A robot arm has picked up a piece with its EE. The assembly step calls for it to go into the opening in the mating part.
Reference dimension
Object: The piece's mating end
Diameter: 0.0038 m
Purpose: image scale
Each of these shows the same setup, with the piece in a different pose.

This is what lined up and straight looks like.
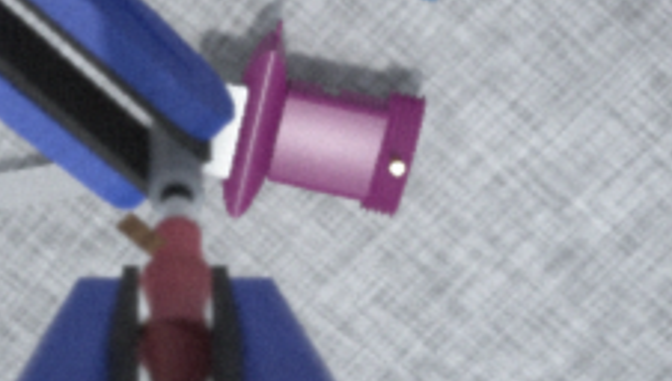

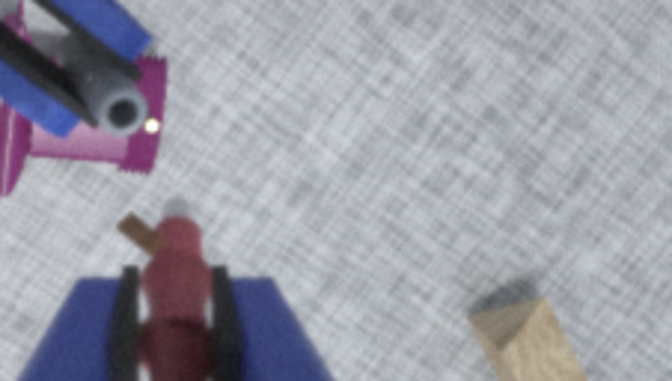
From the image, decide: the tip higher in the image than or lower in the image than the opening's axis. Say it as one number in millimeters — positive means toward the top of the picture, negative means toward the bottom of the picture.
-4
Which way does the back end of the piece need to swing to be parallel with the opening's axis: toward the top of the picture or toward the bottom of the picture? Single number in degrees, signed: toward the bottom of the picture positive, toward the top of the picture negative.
0

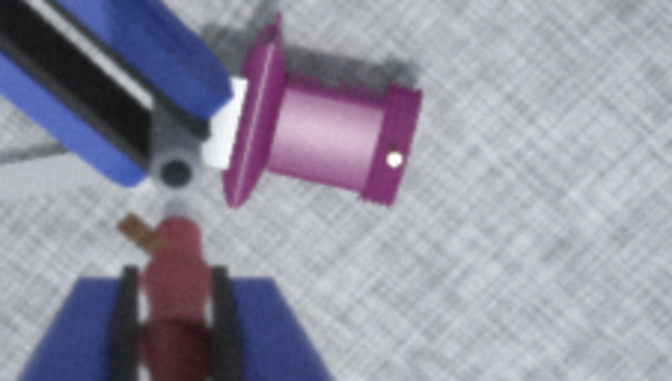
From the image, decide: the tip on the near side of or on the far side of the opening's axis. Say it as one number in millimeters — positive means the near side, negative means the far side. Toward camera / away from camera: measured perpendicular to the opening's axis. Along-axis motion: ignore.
0
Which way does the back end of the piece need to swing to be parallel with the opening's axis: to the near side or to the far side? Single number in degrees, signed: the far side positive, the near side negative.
0

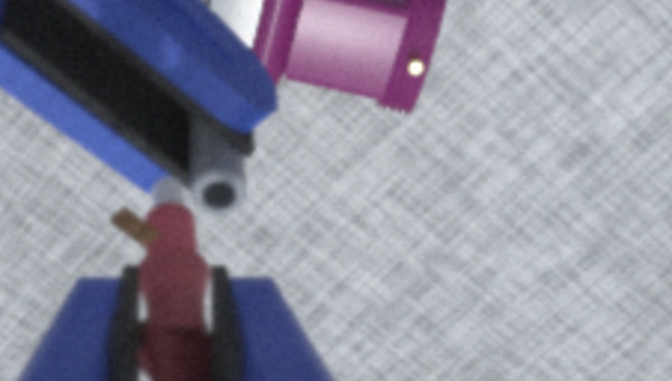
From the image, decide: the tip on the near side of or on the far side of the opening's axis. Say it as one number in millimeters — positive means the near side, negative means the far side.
3
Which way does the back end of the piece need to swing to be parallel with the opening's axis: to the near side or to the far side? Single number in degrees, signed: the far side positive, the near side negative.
0

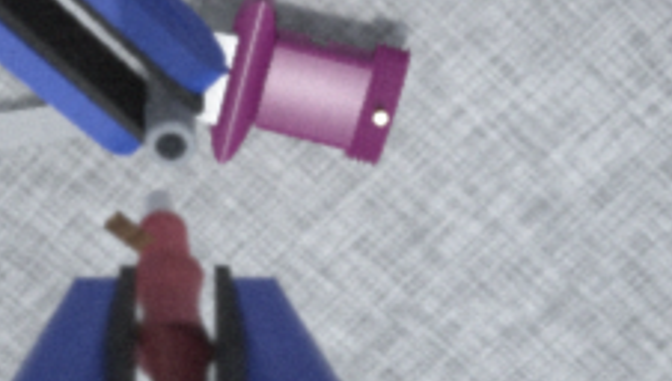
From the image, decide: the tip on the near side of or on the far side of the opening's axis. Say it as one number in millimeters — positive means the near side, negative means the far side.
1
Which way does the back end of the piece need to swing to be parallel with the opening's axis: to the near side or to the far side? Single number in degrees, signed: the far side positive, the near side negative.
0

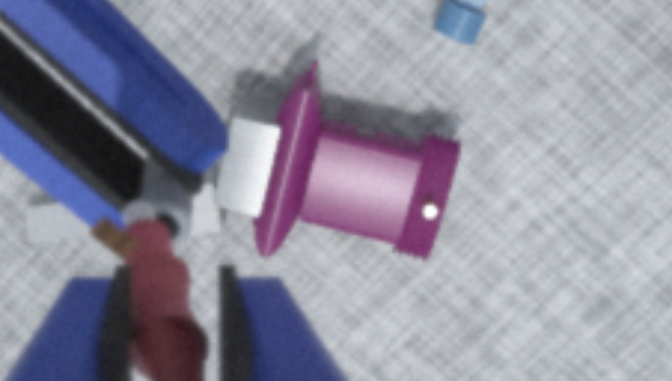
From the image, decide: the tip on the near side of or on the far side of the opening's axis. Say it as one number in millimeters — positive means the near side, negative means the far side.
2

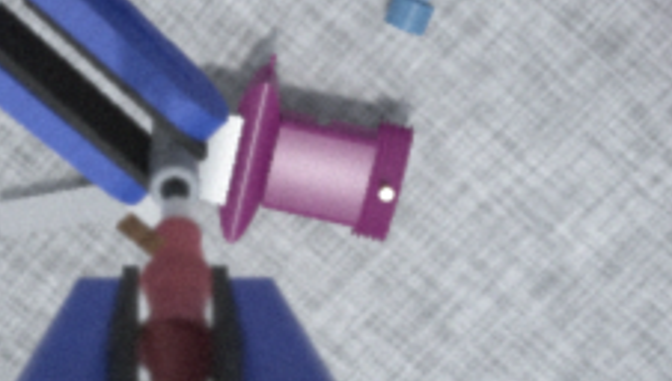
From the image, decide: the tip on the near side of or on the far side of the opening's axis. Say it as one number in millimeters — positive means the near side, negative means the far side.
7
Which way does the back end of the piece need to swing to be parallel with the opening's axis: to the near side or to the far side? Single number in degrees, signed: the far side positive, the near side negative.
-2
